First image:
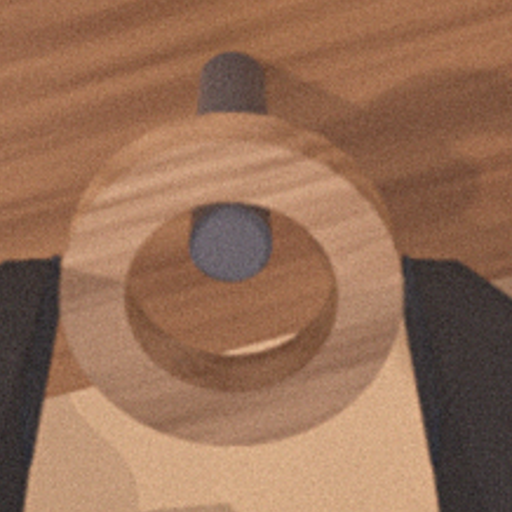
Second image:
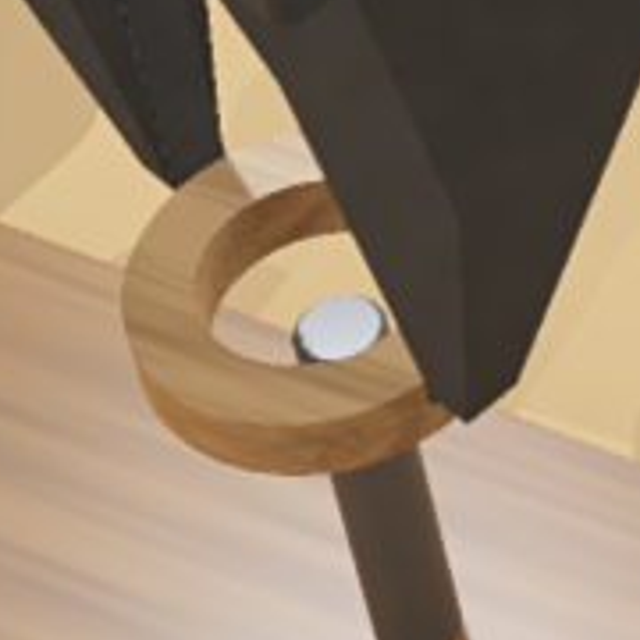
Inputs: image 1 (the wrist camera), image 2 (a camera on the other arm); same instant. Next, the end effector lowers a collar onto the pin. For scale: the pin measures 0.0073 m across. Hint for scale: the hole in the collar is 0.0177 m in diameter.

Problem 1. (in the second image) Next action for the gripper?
It's lined up and straight, so slide it straight on.
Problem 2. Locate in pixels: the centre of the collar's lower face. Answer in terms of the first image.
[231, 263]
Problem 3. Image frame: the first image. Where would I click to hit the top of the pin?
[230, 248]
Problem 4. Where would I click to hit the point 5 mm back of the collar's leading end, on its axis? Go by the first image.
[231, 291]
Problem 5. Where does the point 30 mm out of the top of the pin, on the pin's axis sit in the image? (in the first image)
[228, 445]
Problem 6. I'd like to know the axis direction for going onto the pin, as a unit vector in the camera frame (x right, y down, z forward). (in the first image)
[0.00, -0.34, 0.94]
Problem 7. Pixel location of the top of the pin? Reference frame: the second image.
[339, 327]
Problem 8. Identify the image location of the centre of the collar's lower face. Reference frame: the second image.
[329, 324]
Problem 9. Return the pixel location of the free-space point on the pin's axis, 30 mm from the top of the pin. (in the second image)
[266, 54]
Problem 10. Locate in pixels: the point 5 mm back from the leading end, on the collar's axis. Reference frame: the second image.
[317, 280]
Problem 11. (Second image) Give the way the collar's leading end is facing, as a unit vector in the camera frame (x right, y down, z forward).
[0.05, 0.74, 0.67]
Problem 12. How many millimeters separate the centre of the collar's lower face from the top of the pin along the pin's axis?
1.2 mm
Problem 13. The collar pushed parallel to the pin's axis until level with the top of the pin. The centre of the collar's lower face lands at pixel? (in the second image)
[331, 334]
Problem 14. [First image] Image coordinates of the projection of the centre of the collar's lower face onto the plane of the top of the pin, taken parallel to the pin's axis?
[231, 257]
